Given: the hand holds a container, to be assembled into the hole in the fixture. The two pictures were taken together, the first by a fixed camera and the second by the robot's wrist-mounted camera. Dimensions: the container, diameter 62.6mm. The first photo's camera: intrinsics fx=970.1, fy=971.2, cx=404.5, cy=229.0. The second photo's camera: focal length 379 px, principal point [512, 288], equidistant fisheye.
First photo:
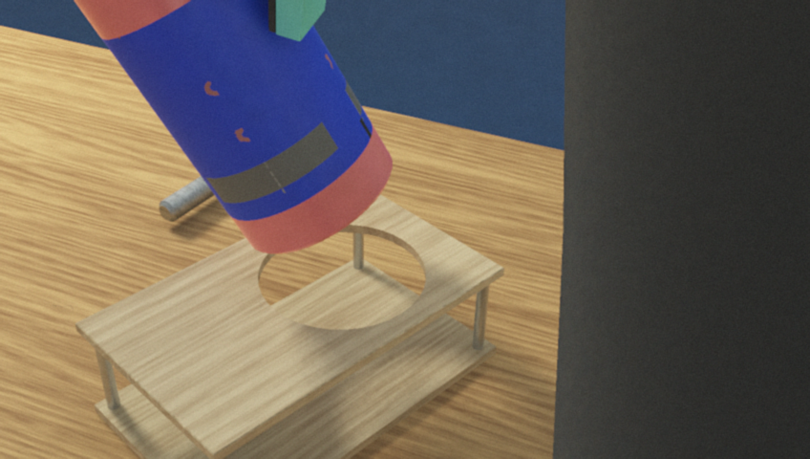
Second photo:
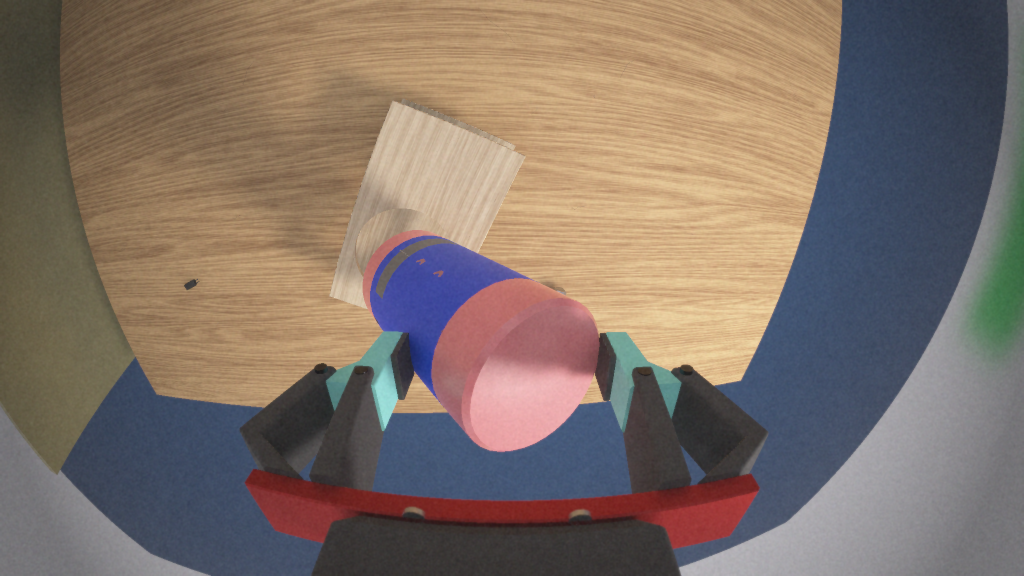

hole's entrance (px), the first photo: [342, 273]
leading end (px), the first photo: [322, 202]
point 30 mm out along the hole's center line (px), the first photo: [341, 210]
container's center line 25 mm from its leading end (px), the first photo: [288, 149]
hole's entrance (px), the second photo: [403, 256]
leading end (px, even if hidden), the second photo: [412, 281]
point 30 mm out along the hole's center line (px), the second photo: [397, 278]
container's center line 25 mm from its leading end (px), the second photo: [429, 295]
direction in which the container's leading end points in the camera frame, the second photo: [-0.59, -0.32, 0.75]
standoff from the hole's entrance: 29.6 mm
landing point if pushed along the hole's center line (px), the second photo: [416, 259]
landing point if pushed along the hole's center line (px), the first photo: [324, 263]

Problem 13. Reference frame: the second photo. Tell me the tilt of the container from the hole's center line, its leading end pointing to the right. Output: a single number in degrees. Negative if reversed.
-24

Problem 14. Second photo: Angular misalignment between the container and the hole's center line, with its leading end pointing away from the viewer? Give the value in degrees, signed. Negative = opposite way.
+16

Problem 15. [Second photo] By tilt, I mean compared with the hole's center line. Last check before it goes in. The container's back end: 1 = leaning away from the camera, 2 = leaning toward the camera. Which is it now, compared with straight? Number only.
2

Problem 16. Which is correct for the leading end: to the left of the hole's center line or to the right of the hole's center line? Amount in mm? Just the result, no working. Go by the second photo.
9.5 mm right
